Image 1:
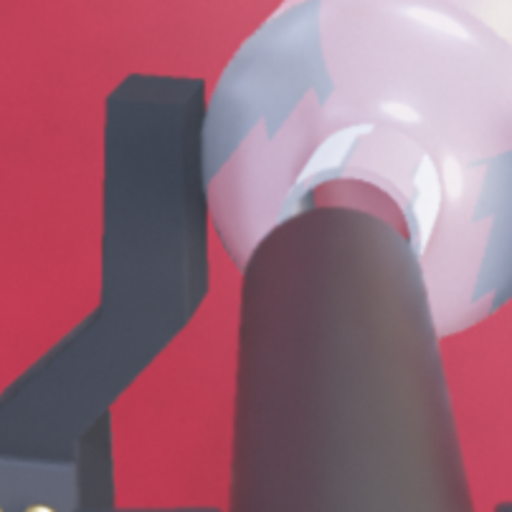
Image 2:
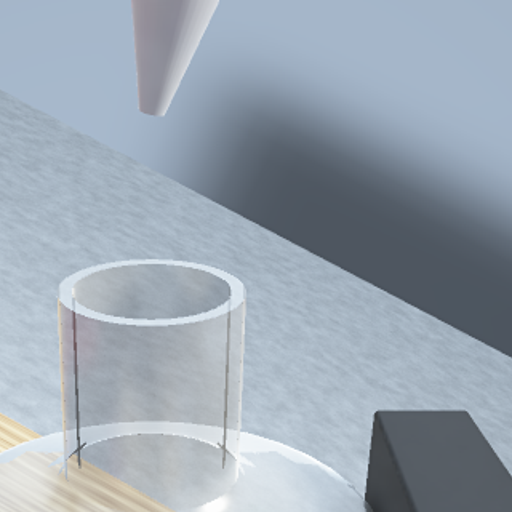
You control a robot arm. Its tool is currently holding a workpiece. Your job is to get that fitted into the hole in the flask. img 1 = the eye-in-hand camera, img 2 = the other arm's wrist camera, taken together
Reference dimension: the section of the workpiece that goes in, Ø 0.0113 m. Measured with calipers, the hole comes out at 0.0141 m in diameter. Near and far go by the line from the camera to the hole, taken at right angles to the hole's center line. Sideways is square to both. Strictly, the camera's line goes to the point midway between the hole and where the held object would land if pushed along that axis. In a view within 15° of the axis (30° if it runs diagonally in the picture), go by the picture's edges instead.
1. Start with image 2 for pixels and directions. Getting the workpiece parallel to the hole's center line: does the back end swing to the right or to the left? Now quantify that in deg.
left, 11°
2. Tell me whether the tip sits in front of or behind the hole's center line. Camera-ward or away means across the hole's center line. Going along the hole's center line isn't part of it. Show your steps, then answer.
Image 2: tip at (151, 112), hole at (151, 290)
Image 1: tip at (329, 234), hole at (348, 238)
Let g be the gap along the axis, d the offset away from image 2's camera, and s the offset to the right in image 2
s ≈ 0.0 mm
In image 2 it looks 15.3 mm out along the axis: 0.94 g + 0.35 d = 15.3
In image 1 it looks 0.6 mm out along the axis: 0.35 g - 0.86 d - 0.37 s = 0.6
Solving: g = 14.4 mm, d = 5.1 mm
So: behind
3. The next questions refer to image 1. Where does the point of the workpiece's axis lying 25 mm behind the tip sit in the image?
(335, 322)
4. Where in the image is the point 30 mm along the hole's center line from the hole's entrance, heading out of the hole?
(301, 333)
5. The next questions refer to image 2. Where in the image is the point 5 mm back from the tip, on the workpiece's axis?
(162, 53)
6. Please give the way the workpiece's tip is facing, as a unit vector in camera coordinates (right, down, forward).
[-0.19, 0.87, 0.45]
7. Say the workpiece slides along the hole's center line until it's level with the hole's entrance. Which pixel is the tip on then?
(151, 270)
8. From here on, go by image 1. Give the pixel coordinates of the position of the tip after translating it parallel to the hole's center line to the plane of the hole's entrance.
(350, 194)
